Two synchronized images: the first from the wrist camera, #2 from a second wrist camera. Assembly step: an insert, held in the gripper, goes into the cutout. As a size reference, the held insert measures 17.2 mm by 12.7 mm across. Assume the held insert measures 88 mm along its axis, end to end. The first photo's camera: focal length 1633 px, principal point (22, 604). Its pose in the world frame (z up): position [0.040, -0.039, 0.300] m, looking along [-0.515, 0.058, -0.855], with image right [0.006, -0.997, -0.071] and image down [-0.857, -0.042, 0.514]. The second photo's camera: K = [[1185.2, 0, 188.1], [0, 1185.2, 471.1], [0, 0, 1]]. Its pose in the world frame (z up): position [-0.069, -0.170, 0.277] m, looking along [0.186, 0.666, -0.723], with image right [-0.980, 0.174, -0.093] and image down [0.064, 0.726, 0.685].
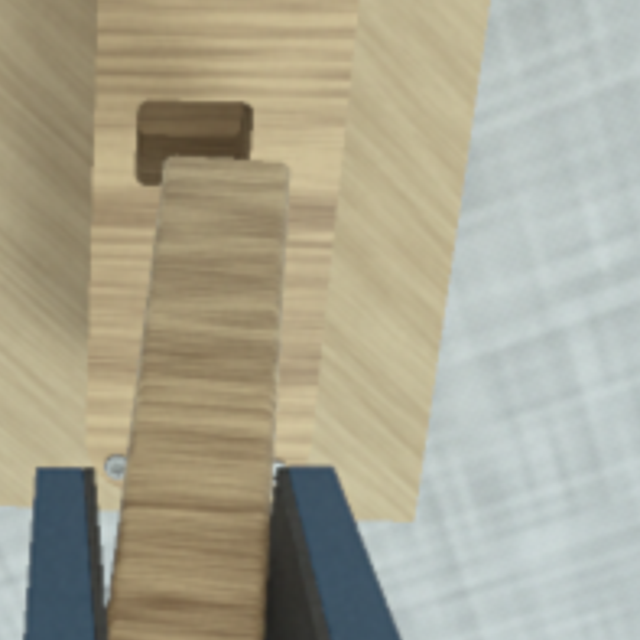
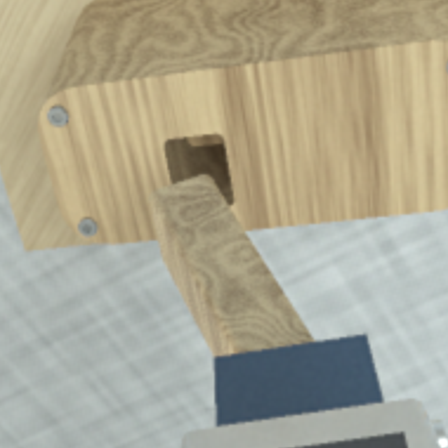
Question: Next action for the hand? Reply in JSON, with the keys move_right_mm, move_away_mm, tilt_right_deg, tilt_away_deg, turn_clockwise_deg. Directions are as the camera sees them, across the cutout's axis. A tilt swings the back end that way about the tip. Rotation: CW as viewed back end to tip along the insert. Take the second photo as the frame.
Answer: {"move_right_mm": 1.1, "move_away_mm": 3.7, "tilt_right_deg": -22, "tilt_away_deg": 4, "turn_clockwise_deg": 0}
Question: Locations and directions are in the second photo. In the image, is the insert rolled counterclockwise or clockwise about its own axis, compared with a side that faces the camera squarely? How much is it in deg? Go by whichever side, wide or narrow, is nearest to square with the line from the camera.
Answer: 16° clockwise
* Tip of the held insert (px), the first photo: (224, 194)
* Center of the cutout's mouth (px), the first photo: (193, 144)
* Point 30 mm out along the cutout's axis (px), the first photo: (197, 205)
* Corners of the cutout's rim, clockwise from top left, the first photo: (137, 99), (254, 102), (248, 188), (134, 185)
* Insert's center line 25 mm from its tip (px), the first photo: (213, 320)
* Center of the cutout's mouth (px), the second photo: (199, 173)
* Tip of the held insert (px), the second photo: (185, 219)
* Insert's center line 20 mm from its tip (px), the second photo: (218, 274)
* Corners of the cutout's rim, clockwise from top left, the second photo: (161, 139), (223, 132), (235, 206), (177, 212)
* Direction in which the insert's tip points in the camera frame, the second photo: [-0.30, -0.66, 0.69]
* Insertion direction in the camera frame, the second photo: [0.09, -0.68, 0.72]
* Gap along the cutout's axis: 24 mm
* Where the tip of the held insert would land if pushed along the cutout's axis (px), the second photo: (196, 157)
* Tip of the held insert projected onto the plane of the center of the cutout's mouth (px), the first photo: (219, 145)
